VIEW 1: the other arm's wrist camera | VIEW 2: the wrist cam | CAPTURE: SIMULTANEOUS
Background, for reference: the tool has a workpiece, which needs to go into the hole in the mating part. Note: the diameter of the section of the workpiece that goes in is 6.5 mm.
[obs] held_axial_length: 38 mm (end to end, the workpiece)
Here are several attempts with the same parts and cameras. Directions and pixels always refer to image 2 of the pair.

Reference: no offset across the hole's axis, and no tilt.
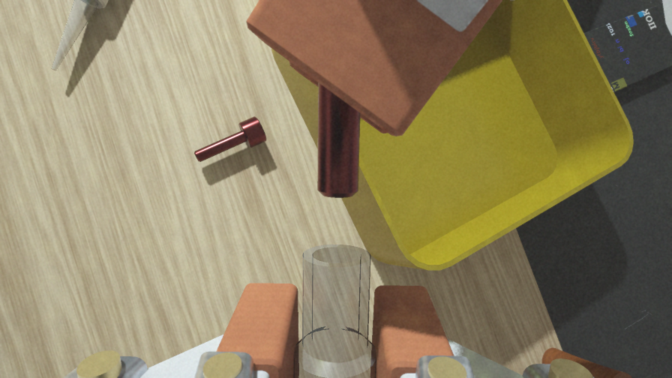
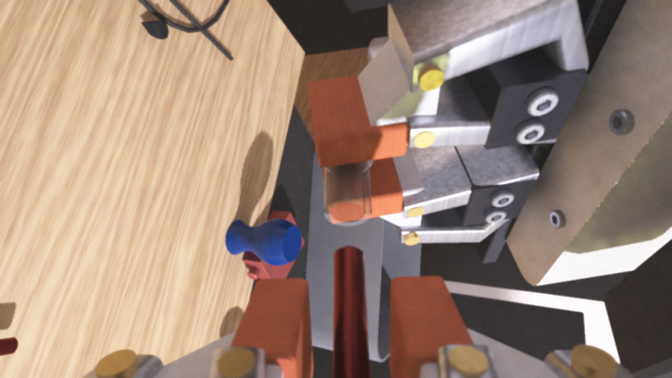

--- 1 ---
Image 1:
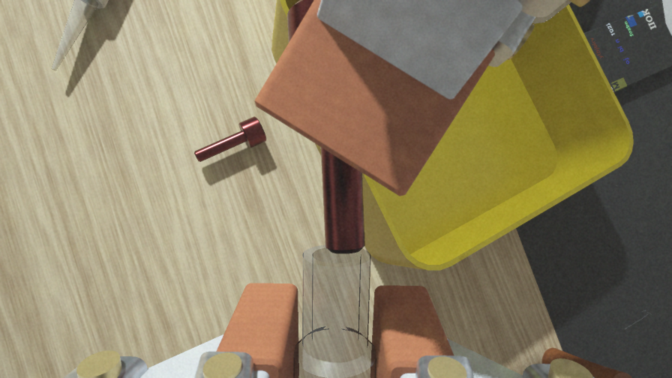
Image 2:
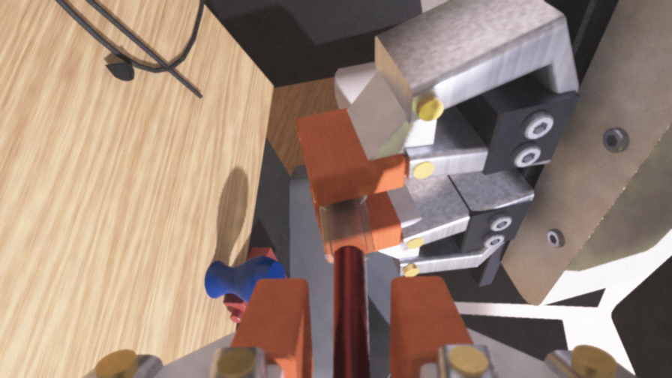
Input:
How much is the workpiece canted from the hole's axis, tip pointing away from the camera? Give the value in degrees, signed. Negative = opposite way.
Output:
-3

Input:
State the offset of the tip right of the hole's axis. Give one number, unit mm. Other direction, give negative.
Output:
0

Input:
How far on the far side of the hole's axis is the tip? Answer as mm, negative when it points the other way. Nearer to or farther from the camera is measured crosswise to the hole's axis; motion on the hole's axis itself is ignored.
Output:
-1

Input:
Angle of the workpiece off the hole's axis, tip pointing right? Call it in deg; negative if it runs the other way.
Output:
6
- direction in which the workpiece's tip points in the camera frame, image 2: [0.00, -0.79, 0.62]

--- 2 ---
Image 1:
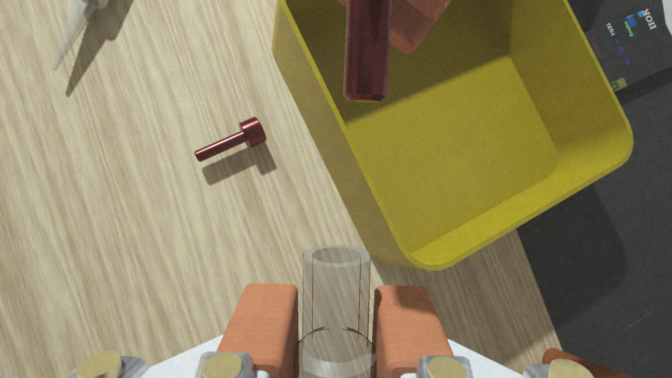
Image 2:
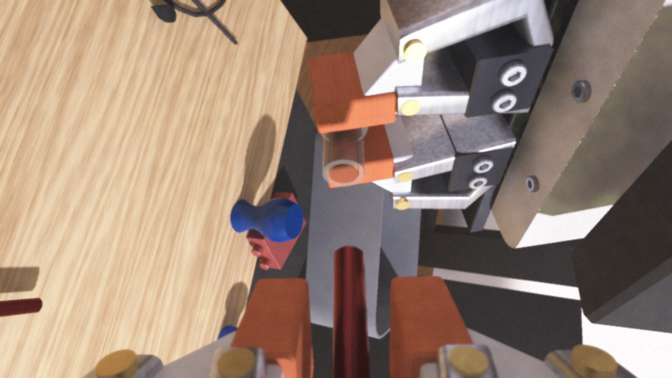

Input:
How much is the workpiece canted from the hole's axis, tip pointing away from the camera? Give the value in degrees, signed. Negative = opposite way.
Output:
2

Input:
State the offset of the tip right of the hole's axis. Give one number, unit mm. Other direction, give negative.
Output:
1

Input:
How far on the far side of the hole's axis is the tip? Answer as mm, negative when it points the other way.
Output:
-4

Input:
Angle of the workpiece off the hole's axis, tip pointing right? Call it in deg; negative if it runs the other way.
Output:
-1
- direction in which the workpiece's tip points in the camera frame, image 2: [0.00, -0.79, 0.62]

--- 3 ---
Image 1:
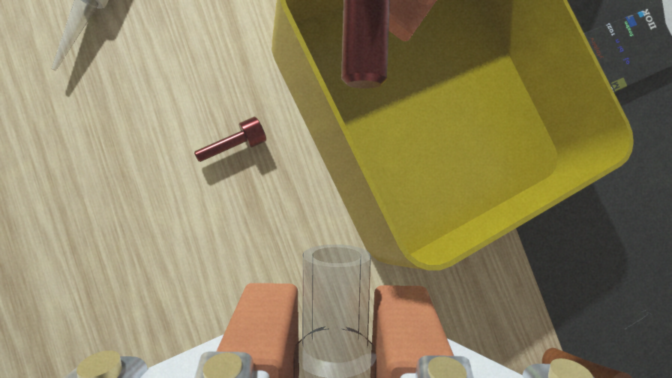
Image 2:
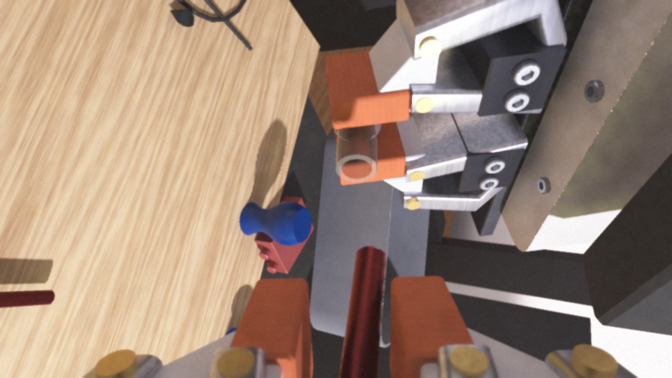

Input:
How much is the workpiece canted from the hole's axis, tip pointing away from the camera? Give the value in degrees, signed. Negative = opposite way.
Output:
0

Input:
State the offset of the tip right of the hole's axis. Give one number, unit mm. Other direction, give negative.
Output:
3

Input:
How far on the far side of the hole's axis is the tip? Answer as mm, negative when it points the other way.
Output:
-4

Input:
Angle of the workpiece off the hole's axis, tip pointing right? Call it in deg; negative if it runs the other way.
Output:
6
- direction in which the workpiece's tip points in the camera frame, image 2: [0.15, -0.77, 0.61]

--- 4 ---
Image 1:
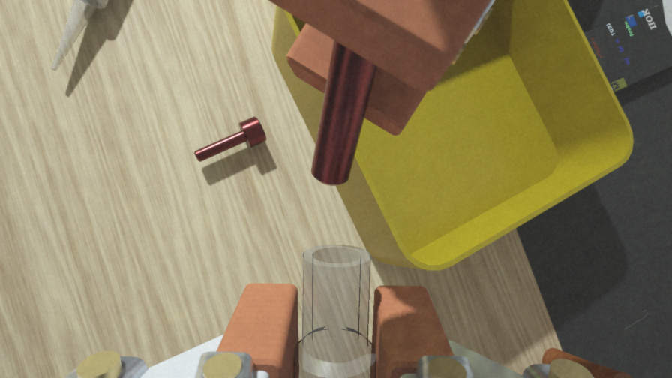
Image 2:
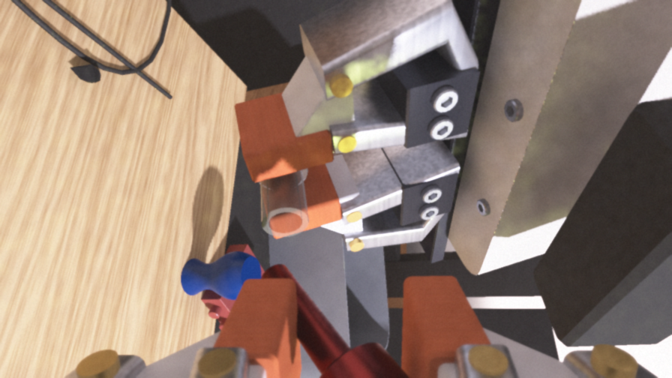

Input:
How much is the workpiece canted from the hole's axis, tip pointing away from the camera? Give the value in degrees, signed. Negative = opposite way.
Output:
16

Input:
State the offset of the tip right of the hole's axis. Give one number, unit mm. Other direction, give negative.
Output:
-4

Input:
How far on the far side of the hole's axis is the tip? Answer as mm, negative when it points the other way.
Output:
2

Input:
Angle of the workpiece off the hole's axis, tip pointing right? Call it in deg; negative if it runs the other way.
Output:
-24
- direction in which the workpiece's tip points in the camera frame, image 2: [-0.56, -0.44, 0.70]
